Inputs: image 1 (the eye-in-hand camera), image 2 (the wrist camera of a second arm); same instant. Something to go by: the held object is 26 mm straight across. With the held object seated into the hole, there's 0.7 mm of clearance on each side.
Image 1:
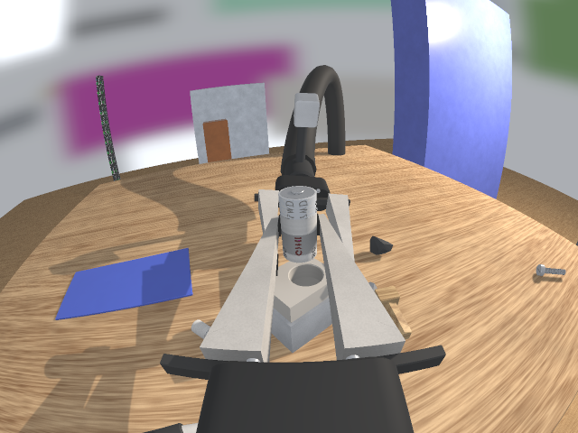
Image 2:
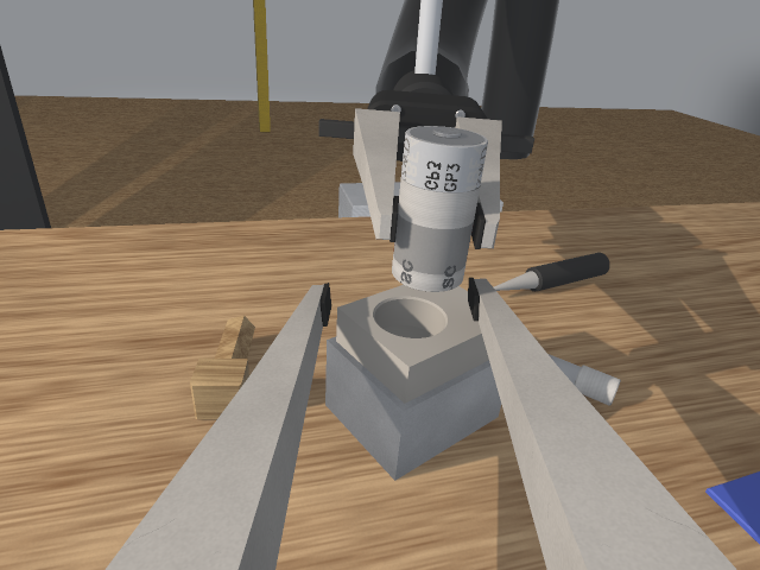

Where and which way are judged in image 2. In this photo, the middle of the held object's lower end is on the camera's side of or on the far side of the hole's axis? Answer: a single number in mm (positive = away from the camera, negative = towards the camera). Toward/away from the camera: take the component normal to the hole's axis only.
-2
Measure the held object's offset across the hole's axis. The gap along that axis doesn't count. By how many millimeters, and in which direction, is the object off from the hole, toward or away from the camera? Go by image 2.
2 mm toward the camera
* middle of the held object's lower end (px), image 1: x=300, y=253
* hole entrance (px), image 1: x=305, y=274
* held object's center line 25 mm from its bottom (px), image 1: x=298, y=224
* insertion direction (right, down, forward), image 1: [0.05, 0.89, 0.45]
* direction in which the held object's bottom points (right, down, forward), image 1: [0.06, 0.89, 0.45]
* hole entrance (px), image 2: x=410, y=316
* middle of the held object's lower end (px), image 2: x=427, y=274
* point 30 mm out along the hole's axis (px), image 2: x=418, y=246
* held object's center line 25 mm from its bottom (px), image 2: x=436, y=209
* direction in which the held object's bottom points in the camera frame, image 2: [-0.08, 0.86, 0.50]
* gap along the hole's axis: 20 mm
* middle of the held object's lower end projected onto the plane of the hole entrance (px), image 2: x=421, y=319
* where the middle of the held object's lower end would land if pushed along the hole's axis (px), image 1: x=300, y=273
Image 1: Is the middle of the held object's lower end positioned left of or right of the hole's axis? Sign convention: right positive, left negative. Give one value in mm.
-4
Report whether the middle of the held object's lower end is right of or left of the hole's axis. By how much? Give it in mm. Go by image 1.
4 mm left
